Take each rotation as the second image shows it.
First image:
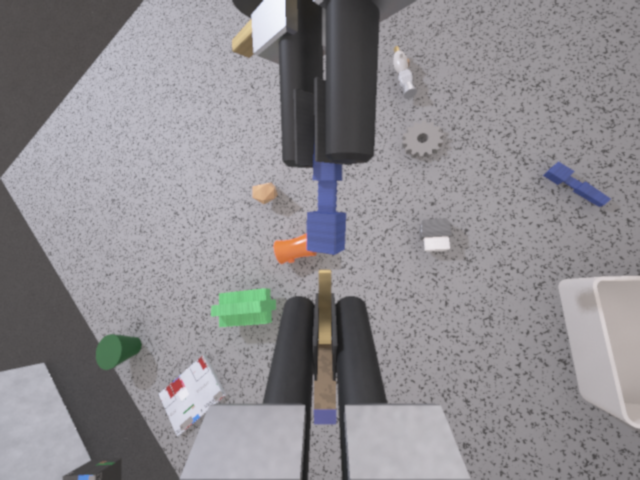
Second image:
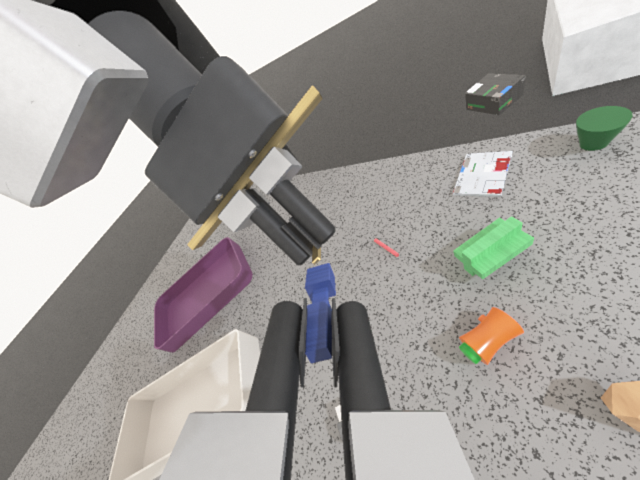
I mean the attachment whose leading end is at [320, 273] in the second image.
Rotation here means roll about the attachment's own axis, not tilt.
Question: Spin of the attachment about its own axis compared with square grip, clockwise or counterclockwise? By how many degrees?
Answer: 20° counterclockwise
